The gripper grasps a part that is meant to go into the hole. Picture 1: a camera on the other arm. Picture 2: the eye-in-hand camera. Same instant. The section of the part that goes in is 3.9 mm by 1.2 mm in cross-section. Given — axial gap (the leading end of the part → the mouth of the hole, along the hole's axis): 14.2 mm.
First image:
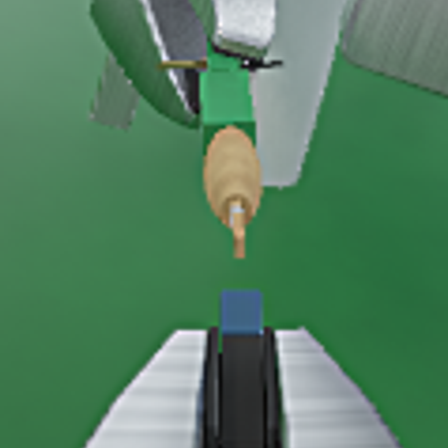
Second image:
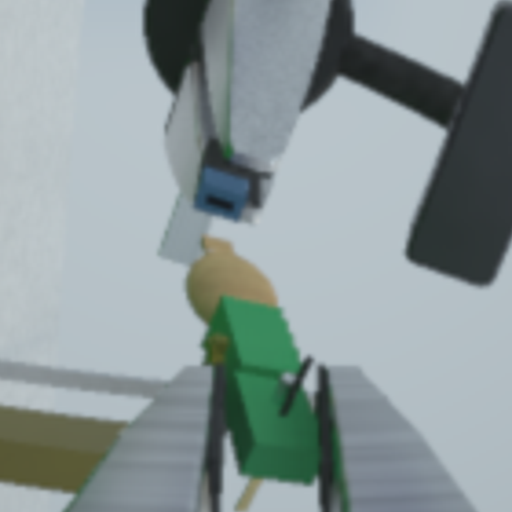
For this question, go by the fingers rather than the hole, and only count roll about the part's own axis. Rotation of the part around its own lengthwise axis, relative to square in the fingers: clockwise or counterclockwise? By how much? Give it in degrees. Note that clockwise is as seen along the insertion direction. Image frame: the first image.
Hard to tell from this view: somewhere between 25 degrees clockwise and 6 degrees counterclockwise. A closer look or another angle would help.

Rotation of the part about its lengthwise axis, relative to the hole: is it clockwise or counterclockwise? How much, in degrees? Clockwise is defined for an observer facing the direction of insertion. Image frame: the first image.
Hard to tell from this view: probably between 18 degrees clockwise and 13 degrees counterclockwise. I'd look again from closer, or from another side.

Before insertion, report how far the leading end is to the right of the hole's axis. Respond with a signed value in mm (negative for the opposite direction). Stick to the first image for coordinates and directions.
-0.1

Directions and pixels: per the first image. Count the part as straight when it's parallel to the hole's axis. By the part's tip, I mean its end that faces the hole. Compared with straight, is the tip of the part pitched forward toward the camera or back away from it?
The tip is pitched back away from the camera.

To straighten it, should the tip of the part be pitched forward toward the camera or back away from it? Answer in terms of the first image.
The tip should be pitched forward toward the camera.

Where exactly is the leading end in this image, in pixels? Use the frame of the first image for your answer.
(239, 247)

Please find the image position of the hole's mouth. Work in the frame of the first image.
(241, 316)

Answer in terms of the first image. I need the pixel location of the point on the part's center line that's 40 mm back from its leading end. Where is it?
(221, 59)

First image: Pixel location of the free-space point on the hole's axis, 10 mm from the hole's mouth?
(240, 266)

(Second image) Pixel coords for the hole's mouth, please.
(219, 203)

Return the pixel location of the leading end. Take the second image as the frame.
(215, 241)

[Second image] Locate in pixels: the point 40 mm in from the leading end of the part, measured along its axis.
(278, 445)

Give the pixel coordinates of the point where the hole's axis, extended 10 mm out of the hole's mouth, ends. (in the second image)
(217, 228)

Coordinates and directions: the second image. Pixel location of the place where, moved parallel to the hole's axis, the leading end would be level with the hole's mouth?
(219, 203)

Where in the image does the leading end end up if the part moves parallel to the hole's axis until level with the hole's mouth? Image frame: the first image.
(240, 317)
